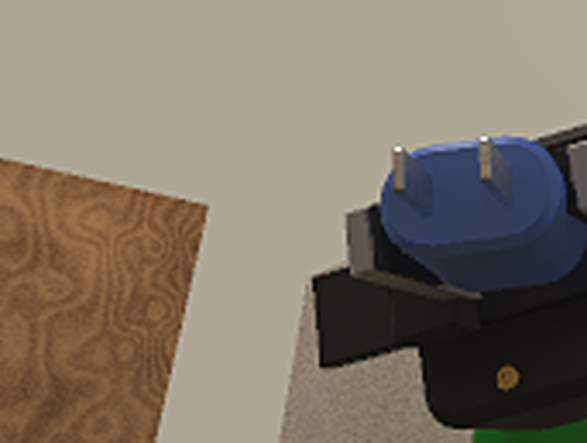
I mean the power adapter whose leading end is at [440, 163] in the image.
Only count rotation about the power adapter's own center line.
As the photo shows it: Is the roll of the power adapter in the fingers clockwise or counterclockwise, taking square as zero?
clockwise
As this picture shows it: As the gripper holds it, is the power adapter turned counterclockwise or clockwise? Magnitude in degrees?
7° clockwise
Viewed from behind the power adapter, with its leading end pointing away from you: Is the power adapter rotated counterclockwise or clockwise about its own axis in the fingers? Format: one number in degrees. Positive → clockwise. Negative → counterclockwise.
-7
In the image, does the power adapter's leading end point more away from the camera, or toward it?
toward
